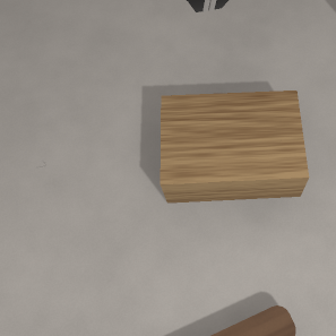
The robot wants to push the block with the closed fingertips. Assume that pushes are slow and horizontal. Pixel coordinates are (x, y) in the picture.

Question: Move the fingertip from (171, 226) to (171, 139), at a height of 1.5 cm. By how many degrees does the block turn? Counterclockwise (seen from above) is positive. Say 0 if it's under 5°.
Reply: -33
